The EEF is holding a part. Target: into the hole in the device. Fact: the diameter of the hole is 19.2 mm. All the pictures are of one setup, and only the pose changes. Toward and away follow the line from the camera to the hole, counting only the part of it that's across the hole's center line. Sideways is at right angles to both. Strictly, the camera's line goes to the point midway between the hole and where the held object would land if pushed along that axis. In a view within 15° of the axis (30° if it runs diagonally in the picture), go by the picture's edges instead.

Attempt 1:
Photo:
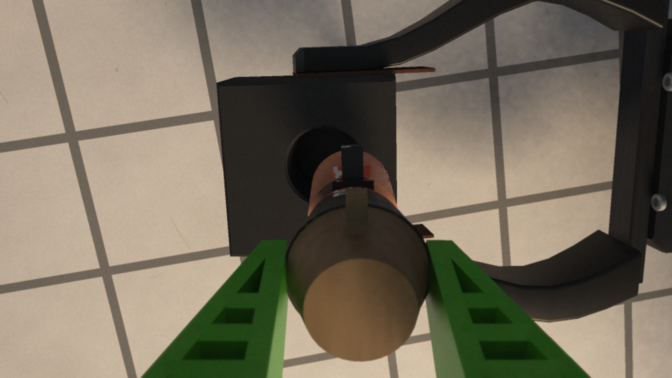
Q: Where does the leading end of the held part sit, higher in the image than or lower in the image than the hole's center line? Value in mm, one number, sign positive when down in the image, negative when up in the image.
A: 3.0

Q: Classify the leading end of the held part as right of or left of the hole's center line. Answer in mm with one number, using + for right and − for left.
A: 6.6
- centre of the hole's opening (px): [325, 166]
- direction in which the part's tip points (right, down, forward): [0.00, -0.30, 0.95]

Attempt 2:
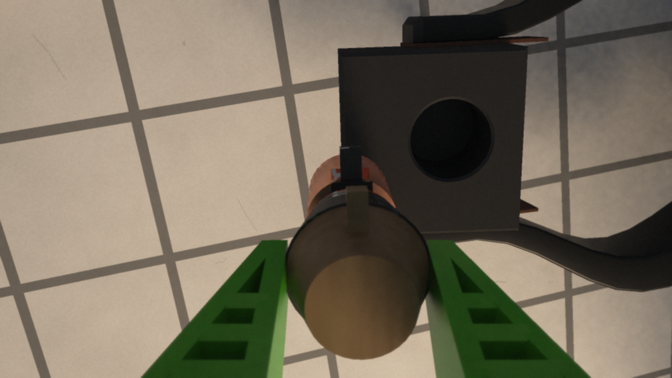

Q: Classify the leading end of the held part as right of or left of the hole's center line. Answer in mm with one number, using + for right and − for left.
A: -26.6
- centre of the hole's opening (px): [451, 140]
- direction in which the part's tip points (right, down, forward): [-0.01, -0.28, 0.96]

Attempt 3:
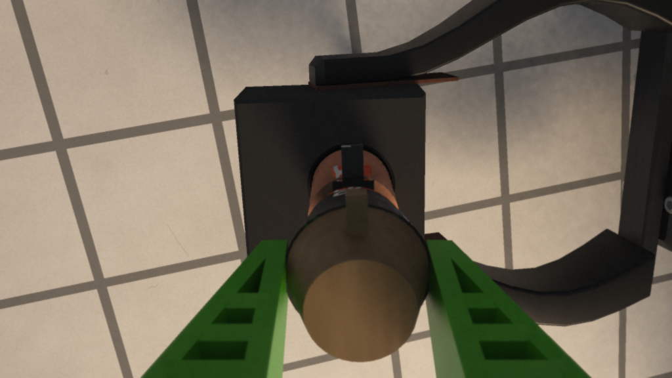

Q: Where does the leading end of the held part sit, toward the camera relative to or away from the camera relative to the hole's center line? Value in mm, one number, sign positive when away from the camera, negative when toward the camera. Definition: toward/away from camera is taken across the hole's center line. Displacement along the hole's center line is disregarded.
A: -0.2

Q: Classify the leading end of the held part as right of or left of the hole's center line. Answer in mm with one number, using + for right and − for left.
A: 0.0
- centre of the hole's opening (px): [351, 185]
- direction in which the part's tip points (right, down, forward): [0.00, -0.31, 0.95]

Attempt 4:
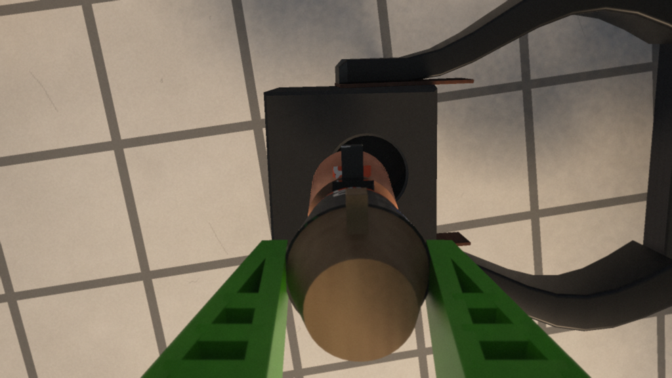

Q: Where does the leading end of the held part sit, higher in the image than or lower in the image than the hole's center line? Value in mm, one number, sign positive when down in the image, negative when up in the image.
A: 0.5

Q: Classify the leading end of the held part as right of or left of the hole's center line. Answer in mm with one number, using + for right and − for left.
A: -3.1
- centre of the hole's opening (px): [367, 173]
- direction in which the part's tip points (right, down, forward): [0.00, -0.30, 0.95]

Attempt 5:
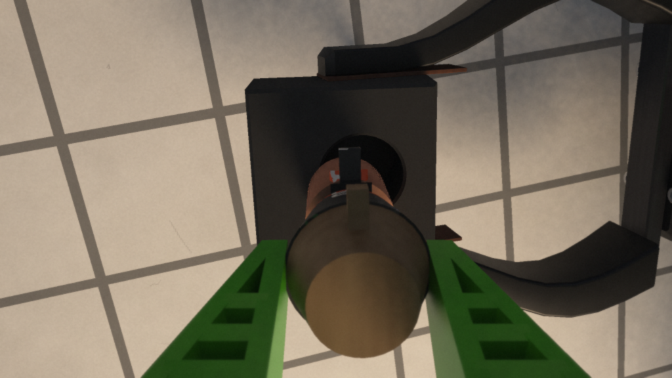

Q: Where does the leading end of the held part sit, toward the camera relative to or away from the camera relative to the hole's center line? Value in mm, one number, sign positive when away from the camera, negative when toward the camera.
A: 3.4

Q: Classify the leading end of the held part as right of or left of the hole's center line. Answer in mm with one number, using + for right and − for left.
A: -4.4
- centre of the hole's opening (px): [362, 176]
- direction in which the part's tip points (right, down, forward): [-0.02, -0.26, 0.97]

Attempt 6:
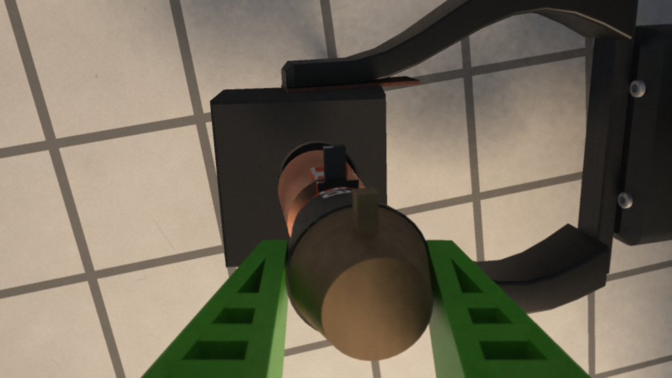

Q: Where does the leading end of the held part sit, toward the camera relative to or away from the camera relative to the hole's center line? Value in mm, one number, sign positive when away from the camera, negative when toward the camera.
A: -2.2

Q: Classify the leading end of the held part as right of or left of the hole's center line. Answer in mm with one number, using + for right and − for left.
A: -0.3
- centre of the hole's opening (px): [318, 180]
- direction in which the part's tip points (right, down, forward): [-0.17, -0.29, 0.94]

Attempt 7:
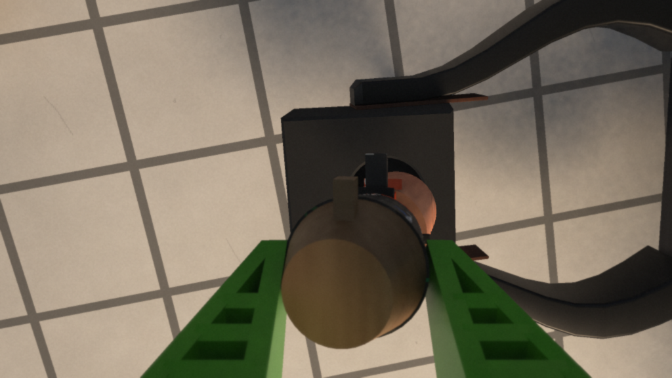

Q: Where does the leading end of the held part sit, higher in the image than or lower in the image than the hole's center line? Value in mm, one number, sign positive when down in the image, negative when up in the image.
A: -0.2

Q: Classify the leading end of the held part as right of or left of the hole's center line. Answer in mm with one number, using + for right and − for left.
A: 2.9
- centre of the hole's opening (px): [386, 195]
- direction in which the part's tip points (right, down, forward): [0.24, -0.17, 0.96]

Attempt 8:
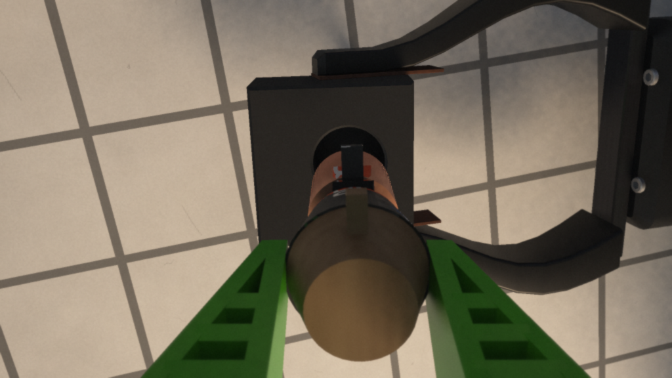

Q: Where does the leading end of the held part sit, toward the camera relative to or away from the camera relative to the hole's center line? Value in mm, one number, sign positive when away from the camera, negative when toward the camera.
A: 0.0

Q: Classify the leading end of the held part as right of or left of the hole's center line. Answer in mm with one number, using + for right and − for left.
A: 0.0
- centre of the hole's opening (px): [349, 163]
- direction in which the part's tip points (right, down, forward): [0.00, -0.30, 0.95]
